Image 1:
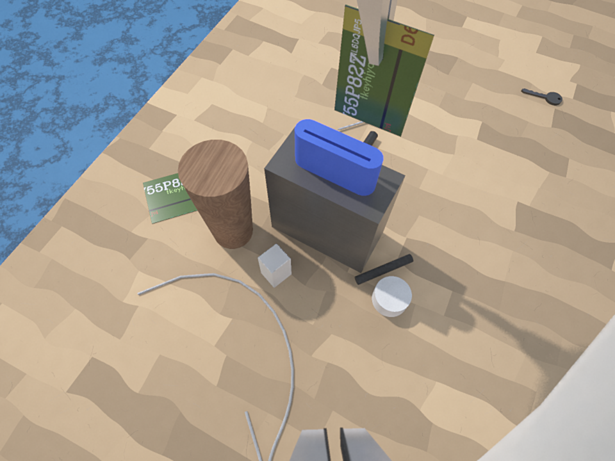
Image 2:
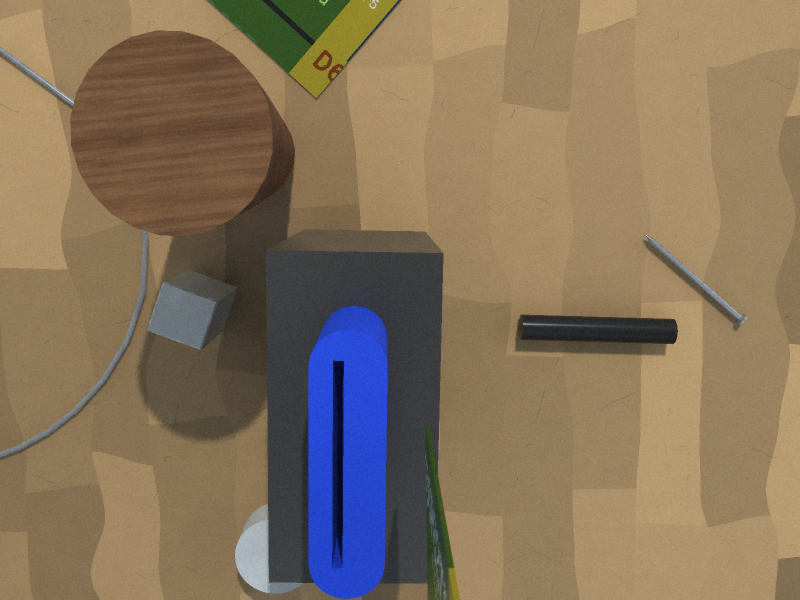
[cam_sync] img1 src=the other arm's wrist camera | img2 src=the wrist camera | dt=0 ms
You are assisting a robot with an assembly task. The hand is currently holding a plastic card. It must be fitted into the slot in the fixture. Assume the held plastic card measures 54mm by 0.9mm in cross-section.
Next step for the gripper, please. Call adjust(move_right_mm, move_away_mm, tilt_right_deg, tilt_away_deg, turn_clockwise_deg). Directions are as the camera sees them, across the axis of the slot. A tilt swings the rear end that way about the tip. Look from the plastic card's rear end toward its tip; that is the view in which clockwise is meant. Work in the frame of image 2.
adjust(-23.1, -12.9, 0, 0, 2)

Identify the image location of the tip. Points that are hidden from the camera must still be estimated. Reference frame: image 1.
[367, 123]

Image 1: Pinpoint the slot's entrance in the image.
[336, 145]

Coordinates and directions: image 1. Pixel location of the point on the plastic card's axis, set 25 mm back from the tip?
[372, 98]

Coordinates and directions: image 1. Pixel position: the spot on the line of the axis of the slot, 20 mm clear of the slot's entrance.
[338, 127]

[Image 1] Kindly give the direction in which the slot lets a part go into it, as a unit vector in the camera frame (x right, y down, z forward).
[-0.02, 0.45, 0.89]

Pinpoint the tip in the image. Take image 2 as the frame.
[428, 529]

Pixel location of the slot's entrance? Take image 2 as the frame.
[337, 466]

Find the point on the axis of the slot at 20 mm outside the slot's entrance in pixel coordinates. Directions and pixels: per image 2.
[332, 498]

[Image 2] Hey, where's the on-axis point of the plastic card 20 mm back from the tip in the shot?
[433, 569]

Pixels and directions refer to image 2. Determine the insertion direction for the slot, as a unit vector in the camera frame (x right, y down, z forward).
[-0.02, -0.15, 0.99]

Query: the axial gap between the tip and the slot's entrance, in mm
9

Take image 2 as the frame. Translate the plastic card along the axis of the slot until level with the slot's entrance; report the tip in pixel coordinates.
[426, 515]

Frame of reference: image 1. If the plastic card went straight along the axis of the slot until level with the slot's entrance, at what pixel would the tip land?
[365, 130]

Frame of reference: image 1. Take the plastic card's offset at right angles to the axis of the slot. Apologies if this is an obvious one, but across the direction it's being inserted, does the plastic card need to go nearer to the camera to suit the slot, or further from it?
nearer

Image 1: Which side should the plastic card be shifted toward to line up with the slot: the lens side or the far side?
the lens side
